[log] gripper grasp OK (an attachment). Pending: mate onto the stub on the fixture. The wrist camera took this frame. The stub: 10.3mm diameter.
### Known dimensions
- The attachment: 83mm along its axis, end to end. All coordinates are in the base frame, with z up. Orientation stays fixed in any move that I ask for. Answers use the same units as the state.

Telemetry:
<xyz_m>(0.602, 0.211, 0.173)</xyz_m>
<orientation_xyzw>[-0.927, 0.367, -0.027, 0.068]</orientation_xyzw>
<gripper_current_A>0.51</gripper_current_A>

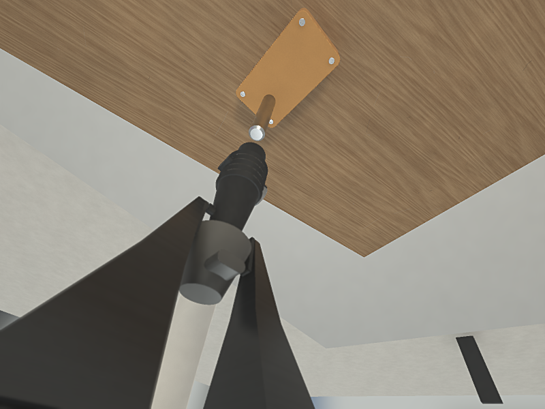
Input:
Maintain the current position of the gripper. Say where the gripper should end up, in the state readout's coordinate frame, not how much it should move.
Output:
(0.602, 0.211, 0.173)

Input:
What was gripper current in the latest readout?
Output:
0.51 A

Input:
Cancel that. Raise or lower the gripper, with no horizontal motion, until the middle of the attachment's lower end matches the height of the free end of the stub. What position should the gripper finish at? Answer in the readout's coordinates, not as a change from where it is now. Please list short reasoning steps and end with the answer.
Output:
Now at (0.602, 0.211, 0.173)
Move by (0.000, 0.000, -0.022)
x: 0.602 + 0.000 = 0.602
y: 0.211 + 0.000 = 0.211
z: 0.173 - 0.022 = 0.151
=> (0.602, 0.211, 0.151)
